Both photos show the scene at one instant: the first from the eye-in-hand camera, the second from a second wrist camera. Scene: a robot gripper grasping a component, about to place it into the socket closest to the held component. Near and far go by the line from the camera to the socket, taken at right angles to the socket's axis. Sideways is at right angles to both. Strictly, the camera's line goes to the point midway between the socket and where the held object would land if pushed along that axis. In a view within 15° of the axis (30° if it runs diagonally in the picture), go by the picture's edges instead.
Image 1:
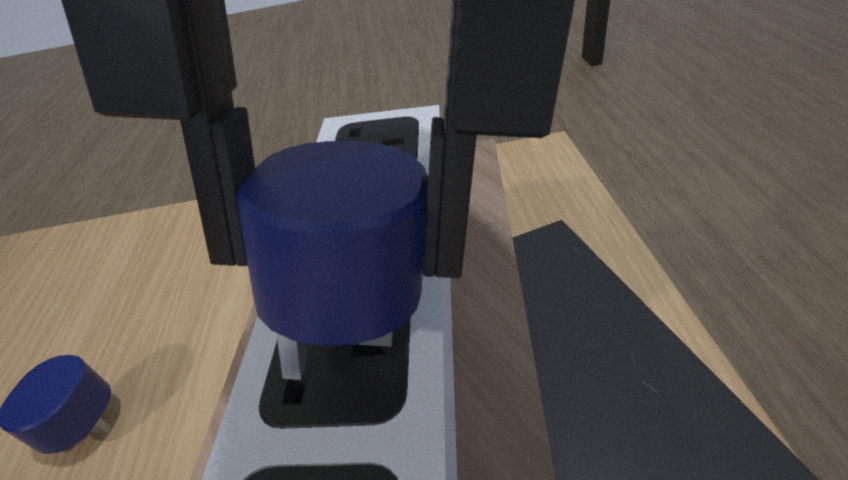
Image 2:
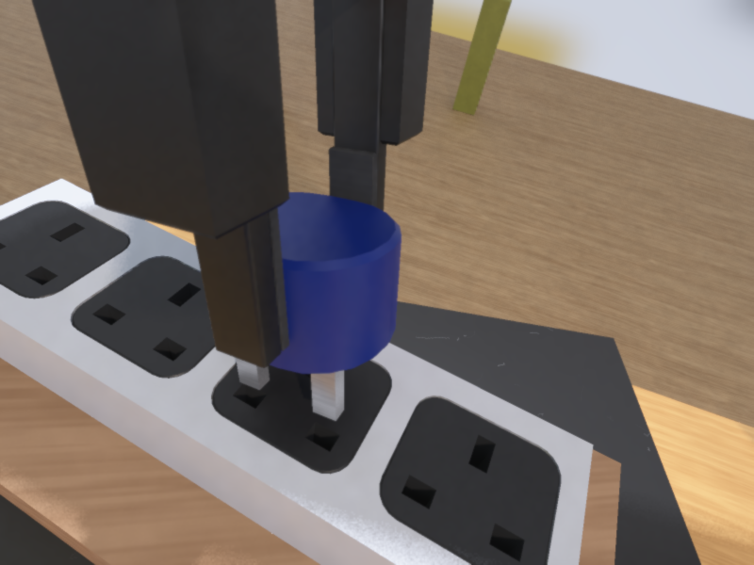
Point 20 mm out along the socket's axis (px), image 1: (318, 297)
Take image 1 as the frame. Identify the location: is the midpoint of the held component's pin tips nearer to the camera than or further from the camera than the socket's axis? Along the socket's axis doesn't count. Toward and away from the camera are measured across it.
Nearer
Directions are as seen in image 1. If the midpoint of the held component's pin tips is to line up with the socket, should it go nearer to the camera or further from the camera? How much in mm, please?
Further, 0.9 mm
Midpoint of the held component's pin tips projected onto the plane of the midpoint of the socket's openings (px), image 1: (348, 348)
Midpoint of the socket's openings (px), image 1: (340, 349)
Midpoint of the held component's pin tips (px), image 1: (345, 339)
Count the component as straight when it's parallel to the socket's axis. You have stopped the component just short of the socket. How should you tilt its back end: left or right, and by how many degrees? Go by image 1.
Left, 14.3°
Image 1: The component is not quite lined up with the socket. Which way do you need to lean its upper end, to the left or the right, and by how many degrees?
To the left, 14.3°
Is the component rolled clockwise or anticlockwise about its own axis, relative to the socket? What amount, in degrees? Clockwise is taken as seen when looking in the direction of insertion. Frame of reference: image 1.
0.0 degrees
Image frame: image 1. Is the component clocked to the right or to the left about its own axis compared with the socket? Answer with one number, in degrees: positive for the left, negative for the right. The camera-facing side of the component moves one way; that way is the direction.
0.0
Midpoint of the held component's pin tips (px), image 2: (311, 373)
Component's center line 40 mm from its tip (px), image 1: (338, 191)
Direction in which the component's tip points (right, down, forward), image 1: [-0.04, 0.86, 0.51]
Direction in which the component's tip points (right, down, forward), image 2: [-0.04, 0.86, 0.51]
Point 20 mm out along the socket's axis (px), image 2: (309, 342)
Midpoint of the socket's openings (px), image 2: (306, 387)
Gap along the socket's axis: 3.8 mm
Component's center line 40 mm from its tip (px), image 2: (303, 237)
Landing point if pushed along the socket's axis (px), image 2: (310, 381)
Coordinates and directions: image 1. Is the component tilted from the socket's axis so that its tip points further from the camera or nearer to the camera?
Nearer
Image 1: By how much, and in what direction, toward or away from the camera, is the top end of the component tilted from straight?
7.1° away from the camera
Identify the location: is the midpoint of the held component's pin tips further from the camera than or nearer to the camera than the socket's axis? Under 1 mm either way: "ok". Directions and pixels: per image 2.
Further
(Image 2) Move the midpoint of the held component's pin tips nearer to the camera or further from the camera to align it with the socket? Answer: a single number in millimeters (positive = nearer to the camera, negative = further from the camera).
2.0
